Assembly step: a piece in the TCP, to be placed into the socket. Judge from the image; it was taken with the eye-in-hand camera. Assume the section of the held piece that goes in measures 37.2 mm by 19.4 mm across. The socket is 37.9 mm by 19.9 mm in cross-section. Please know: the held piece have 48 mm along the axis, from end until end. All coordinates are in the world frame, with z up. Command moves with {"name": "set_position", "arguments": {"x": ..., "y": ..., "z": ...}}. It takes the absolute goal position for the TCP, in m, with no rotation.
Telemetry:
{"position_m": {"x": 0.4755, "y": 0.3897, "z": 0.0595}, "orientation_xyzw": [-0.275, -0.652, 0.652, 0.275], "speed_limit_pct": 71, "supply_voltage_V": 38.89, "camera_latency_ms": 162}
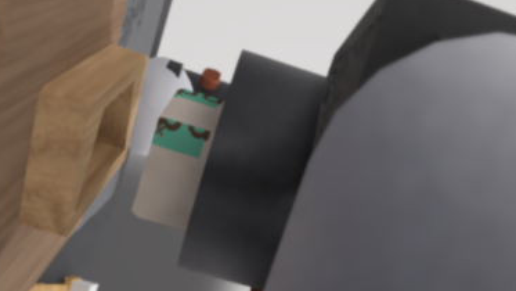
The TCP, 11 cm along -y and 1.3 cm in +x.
{"name": "set_position", "arguments": {"x": 0.4885, "y": 0.2797, "z": 0.0595}}
